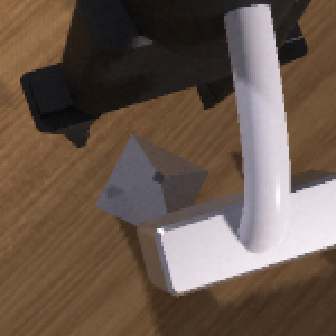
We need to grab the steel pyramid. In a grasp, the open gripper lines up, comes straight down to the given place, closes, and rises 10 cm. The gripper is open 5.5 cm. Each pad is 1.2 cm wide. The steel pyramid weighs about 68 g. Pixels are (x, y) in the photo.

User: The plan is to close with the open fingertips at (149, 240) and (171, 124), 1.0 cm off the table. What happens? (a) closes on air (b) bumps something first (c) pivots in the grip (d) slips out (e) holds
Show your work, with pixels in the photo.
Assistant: Way in: clear.
The fingers overlap it by 0.5 cm from their tips.
They meet a corner or a slope.
That's too steep for friction to hold.
Answer: d
